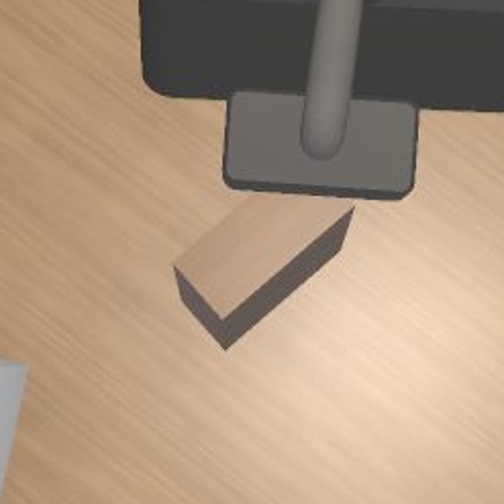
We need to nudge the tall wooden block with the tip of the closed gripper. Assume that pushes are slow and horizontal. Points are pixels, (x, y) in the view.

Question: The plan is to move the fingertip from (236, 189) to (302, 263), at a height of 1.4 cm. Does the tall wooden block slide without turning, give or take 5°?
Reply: No
